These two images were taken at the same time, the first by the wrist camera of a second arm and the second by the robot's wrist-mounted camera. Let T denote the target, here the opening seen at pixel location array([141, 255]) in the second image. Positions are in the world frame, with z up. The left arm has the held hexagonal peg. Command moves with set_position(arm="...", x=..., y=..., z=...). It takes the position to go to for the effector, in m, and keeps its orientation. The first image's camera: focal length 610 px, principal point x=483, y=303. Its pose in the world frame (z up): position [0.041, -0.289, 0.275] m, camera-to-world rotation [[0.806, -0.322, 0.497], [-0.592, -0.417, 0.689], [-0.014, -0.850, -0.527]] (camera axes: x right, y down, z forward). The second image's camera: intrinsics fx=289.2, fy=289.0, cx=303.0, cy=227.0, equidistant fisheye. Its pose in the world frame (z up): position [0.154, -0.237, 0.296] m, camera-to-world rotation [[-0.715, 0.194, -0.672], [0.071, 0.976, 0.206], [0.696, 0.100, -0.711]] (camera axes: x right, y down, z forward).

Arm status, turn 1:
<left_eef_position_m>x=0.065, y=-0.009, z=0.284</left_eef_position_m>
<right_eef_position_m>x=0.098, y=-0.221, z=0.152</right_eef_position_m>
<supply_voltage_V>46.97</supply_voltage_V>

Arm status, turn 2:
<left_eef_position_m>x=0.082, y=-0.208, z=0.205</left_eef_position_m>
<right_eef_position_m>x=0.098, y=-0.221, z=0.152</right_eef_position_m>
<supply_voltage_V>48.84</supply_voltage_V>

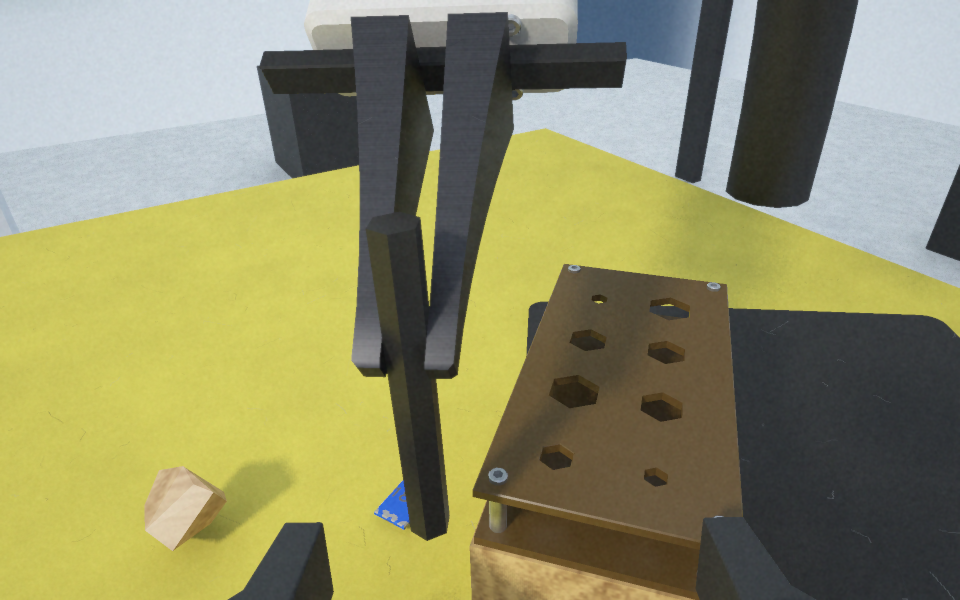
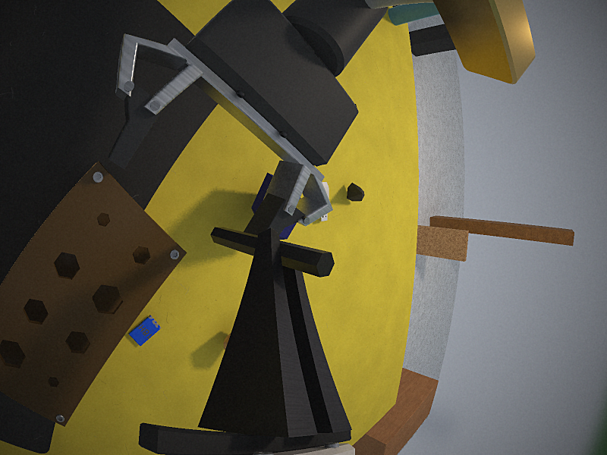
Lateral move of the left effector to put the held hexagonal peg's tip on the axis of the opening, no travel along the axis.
set_position(arm="left", x=0.124, y=-0.205, z=0.205)
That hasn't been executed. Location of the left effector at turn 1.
x=0.065, y=-0.009, z=0.284
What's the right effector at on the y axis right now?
-0.221
